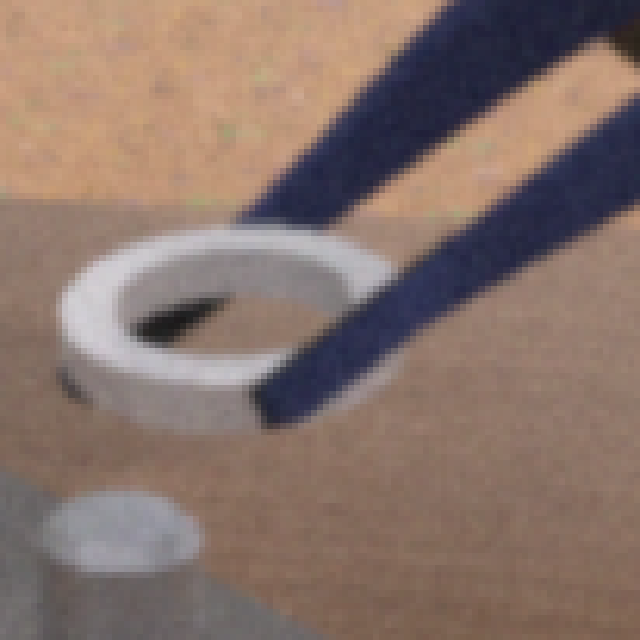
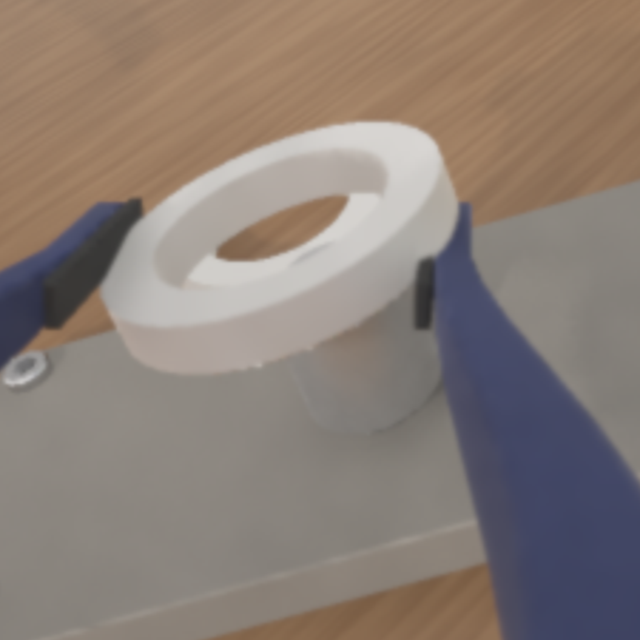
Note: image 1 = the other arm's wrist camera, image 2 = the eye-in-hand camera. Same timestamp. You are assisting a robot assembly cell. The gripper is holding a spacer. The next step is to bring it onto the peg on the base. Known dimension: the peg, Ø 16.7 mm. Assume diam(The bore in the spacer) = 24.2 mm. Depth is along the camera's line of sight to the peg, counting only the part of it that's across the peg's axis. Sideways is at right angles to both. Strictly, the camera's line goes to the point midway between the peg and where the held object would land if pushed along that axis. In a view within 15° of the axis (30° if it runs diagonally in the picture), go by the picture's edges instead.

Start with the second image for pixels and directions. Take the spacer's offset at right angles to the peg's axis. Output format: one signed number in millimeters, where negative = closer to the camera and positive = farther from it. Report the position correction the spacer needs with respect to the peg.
15.3
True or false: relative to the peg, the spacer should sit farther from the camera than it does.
True
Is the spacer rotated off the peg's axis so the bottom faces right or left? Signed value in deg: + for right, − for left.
1
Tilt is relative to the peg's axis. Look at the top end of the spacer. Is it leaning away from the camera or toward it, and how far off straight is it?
Away from the camera, 7 degrees
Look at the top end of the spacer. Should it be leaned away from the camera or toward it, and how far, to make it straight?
Toward the camera, 7 degrees
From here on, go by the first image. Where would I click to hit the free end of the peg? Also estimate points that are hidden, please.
(120, 517)
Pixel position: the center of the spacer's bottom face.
(233, 349)
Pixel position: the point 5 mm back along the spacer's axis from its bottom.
(232, 305)
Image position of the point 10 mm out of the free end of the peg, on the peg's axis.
(121, 426)
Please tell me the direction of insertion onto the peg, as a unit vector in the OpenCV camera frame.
[0.03, 0.86, 0.51]
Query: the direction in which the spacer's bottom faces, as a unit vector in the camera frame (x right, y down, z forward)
[0.09, 0.80, 0.59]
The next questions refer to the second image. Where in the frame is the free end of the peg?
(329, 274)
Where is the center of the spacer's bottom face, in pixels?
(292, 260)
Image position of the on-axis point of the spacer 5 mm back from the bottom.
(272, 218)
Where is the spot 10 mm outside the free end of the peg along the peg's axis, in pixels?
(300, 204)
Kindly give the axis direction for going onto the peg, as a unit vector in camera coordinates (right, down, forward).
[0.26, 0.84, 0.48]
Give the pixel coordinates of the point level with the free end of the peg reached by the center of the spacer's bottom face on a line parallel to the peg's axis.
(336, 362)
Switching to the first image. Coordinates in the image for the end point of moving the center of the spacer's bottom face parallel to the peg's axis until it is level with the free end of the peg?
(228, 472)
